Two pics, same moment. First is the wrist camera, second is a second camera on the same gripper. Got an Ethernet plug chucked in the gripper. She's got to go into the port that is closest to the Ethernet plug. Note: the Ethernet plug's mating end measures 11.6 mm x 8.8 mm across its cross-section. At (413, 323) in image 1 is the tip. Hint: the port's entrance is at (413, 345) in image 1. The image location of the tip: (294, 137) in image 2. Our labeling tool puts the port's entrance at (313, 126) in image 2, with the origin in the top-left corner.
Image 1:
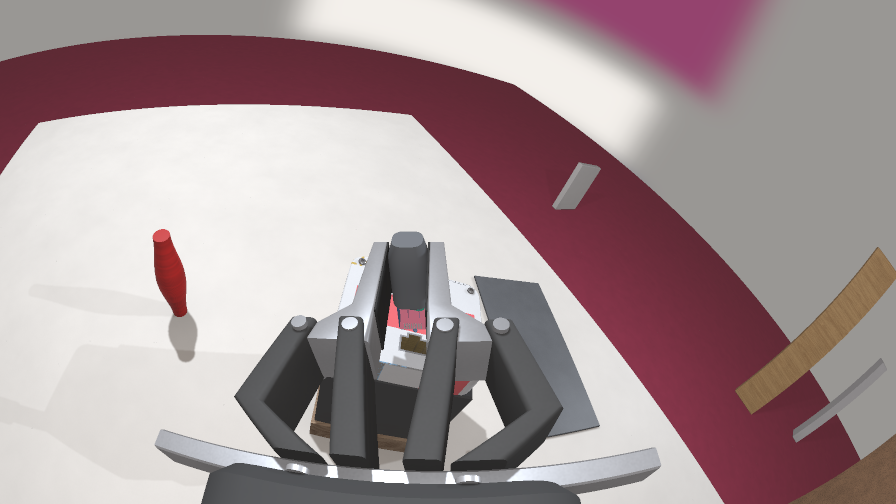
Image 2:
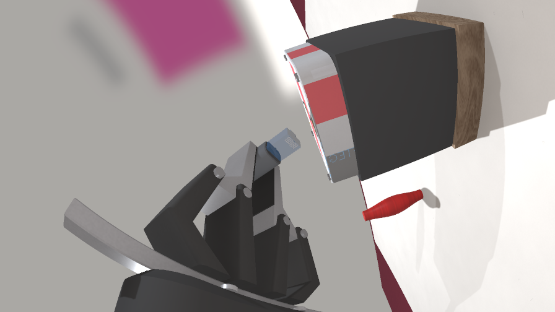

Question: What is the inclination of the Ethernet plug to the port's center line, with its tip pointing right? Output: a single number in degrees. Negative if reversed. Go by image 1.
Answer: 20
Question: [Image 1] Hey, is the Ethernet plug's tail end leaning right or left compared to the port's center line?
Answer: left
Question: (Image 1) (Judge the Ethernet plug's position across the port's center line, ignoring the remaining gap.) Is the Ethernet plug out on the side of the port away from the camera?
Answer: Yes
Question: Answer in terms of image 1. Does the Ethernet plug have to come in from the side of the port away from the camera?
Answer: Yes
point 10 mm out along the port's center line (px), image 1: (420, 333)
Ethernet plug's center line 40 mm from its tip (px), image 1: (407, 248)
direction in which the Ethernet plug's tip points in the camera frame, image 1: [0.00, 0.79, 0.61]
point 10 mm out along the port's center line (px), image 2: (296, 132)
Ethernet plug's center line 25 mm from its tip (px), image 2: (260, 161)
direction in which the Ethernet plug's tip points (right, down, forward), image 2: [0.75, -0.52, -0.41]
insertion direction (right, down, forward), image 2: [0.93, -0.32, -0.18]
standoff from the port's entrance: 12 mm
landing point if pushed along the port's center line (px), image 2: (315, 130)
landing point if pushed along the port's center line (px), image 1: (405, 339)
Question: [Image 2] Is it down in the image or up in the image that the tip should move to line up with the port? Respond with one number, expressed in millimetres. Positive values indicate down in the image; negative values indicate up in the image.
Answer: -2
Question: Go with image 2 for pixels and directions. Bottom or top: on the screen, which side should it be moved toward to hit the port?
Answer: top
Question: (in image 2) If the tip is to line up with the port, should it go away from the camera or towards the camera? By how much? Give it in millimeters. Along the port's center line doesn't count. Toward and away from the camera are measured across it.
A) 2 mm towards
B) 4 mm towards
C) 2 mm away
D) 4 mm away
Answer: B
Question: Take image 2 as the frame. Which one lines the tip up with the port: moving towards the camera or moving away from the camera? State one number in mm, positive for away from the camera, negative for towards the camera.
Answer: -4
